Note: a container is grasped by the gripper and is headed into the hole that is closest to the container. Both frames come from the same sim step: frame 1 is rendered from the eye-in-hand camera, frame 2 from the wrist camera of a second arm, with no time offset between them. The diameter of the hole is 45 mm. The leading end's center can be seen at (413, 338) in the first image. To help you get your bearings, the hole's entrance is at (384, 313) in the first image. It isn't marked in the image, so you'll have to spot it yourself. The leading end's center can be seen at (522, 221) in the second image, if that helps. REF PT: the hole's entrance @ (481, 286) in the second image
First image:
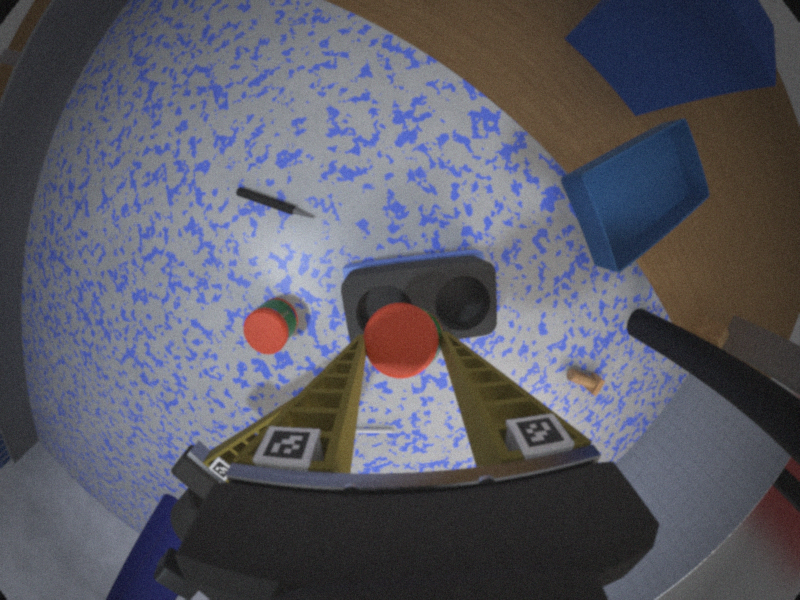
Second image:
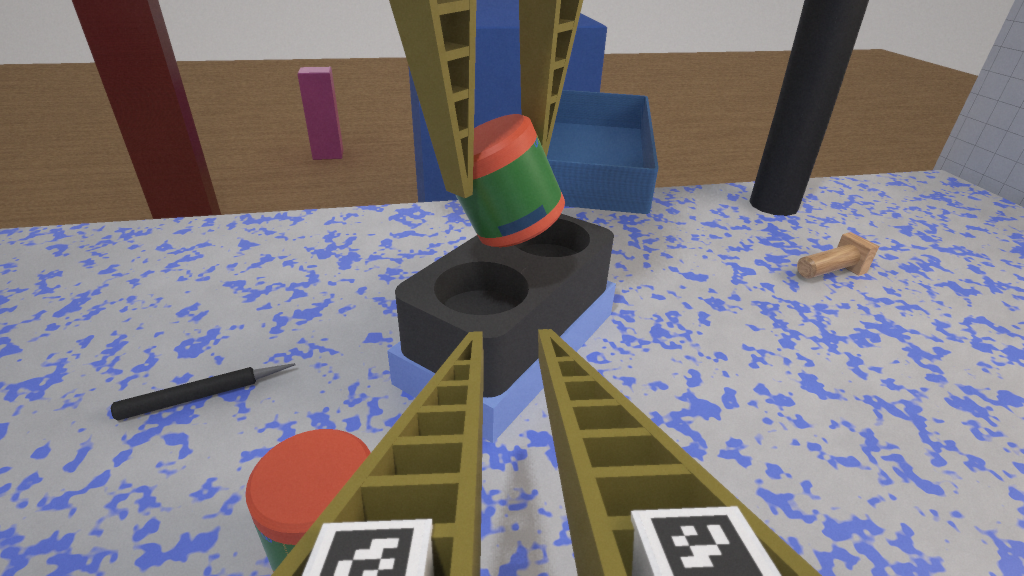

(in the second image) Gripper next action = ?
Tilt the container's tail end 26° right, pivoting on its leading end. Shift the container 1.86 cm left and 0.90 cm to the near side. Then slide it straight in.
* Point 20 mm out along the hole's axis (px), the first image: (385, 322)
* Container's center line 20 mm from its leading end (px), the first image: (407, 339)
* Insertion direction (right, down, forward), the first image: [-0.05, -0.29, 0.96]
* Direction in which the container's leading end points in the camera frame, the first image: [0.22, 0.06, 0.97]
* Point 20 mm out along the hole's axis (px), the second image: (481, 250)
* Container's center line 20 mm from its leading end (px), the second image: (504, 184)
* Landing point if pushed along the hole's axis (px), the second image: (520, 277)
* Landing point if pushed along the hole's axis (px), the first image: (409, 323)
